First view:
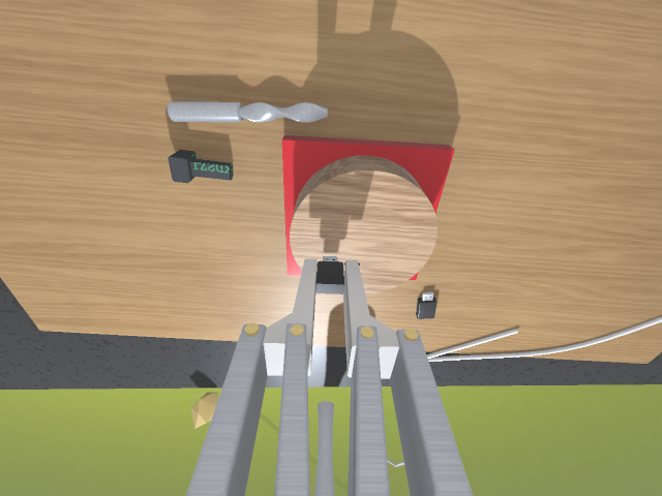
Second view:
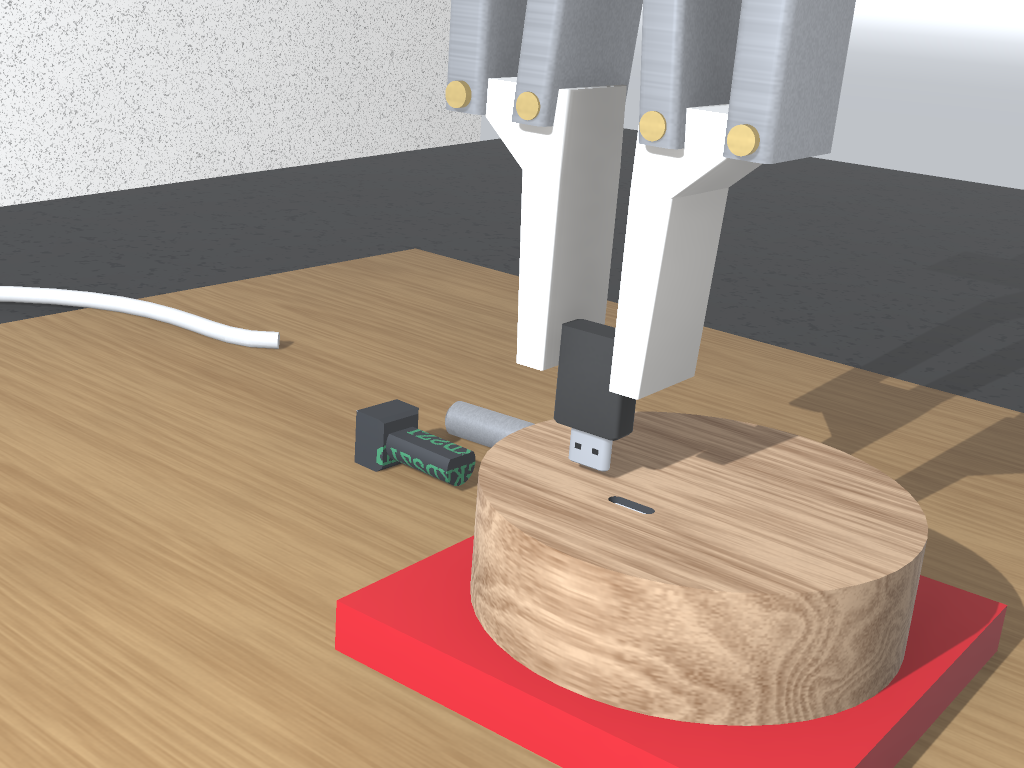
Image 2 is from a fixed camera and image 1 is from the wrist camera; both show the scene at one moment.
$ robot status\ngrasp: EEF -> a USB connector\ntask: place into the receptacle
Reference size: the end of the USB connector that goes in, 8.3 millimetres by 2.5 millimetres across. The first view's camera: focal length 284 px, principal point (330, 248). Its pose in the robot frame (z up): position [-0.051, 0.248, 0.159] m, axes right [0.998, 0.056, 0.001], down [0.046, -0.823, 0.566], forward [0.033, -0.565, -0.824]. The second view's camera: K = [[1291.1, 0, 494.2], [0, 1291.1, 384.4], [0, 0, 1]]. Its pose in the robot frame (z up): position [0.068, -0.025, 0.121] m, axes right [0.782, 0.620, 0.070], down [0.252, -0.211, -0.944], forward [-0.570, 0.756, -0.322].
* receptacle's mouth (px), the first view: (352, 264)
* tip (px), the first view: (330, 257)
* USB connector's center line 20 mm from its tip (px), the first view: (330, 282)
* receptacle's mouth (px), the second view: (631, 505)
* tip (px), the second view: (588, 464)
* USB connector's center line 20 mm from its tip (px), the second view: (599, 357)
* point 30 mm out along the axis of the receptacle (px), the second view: (650, 335)
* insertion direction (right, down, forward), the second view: [-0.07, 0.94, 0.32]
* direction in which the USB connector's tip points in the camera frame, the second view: [-0.07, 0.94, 0.32]
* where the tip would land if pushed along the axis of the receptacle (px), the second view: (587, 474)
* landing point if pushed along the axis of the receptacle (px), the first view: (330, 255)
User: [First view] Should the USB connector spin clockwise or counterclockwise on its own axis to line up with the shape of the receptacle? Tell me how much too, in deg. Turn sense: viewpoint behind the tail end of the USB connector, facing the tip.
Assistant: 0°
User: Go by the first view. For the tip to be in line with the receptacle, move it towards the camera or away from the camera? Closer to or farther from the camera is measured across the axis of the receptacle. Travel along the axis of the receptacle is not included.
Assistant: away
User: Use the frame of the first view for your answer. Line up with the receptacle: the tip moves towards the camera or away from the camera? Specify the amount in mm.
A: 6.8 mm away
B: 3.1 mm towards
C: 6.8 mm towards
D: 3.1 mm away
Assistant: A
